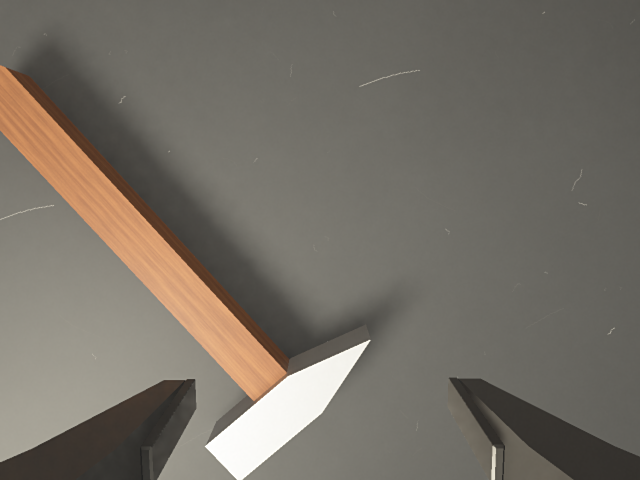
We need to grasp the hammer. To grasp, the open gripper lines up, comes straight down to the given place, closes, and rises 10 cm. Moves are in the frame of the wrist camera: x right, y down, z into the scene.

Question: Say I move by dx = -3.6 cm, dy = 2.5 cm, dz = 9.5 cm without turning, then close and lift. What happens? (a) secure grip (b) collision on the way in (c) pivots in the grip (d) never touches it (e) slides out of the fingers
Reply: b

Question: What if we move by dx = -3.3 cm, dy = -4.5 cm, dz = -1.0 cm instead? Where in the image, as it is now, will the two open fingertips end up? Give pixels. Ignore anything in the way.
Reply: (55, 227) and (326, 226)
